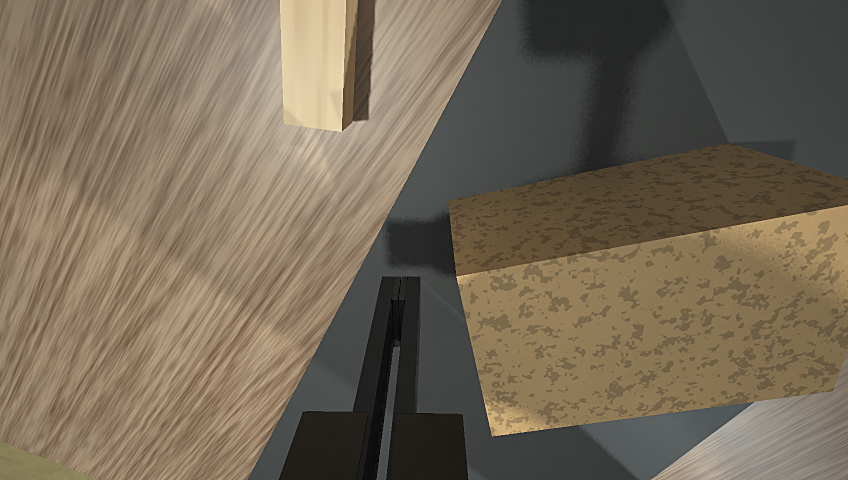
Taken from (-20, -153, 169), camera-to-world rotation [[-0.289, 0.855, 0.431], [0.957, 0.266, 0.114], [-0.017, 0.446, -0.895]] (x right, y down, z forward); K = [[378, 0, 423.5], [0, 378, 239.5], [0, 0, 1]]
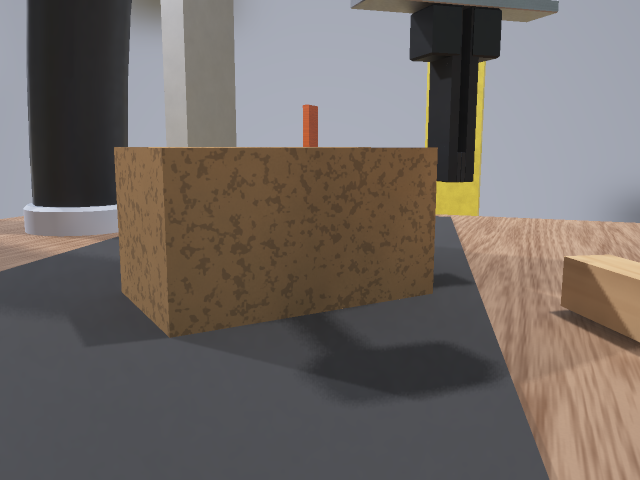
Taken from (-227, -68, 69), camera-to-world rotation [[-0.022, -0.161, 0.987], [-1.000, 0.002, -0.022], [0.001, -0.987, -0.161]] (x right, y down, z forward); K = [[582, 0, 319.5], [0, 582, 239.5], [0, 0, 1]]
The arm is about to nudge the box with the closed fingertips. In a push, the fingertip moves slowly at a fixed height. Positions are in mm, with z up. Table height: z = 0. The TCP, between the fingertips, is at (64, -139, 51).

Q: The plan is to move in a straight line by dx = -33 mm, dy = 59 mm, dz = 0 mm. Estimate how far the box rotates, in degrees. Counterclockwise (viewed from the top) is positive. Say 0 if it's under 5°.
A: -17

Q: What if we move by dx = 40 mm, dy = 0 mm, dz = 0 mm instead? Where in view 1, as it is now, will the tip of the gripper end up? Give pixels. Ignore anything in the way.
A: (377, 373)

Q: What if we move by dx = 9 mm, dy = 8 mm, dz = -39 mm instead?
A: (417, 271)

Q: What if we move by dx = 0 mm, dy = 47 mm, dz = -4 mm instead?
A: (514, 322)

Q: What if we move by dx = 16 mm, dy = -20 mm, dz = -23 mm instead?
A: (353, 286)

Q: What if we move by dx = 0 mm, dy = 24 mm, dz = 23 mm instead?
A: (466, 357)

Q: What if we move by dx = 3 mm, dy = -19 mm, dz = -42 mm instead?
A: (367, 243)

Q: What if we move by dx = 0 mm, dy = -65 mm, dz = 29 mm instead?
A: (178, 303)
